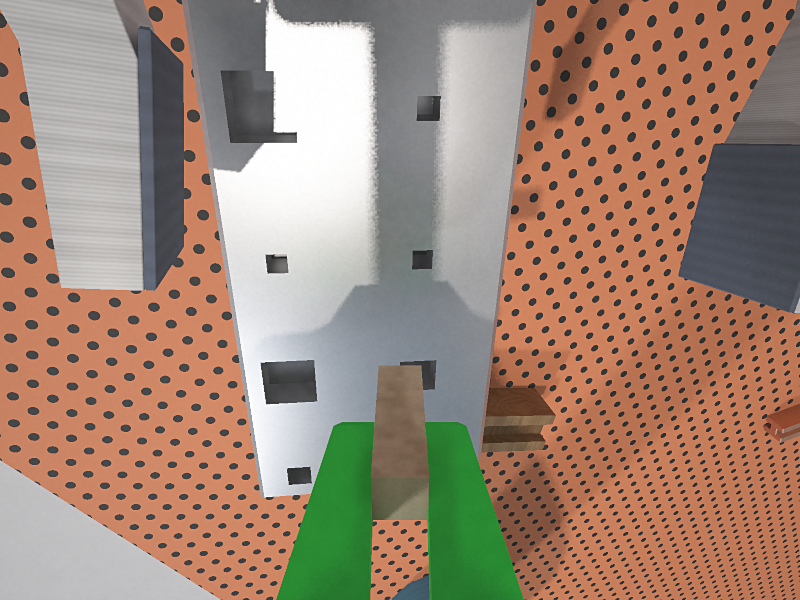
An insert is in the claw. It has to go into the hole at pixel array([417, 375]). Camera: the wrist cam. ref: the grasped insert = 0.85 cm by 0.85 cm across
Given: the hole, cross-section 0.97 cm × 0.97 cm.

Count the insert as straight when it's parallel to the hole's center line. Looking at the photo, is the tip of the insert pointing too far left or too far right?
It's pointing too far right.
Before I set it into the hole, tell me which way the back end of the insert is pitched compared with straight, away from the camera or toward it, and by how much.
Toward the camera by 4.0°
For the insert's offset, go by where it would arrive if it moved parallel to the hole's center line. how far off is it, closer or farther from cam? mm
closer, 19.9 mm
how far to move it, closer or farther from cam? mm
farther, 19.9 mm
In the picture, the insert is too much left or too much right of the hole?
Too much left
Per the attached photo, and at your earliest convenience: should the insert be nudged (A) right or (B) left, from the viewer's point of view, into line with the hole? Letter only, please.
A
